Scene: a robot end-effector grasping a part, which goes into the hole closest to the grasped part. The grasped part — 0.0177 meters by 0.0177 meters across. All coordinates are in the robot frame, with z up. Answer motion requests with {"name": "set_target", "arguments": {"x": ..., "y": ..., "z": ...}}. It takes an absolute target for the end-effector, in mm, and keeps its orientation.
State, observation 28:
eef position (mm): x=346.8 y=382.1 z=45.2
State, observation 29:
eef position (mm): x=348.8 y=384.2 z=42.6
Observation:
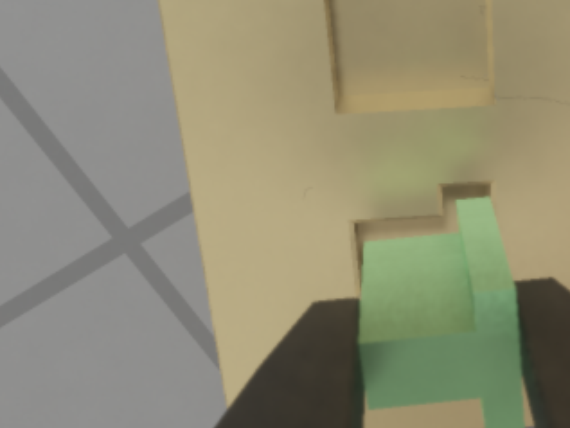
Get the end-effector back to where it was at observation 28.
{"name": "set_target", "arguments": {"x": 346.8, "y": 382.1, "z": 45.2}}
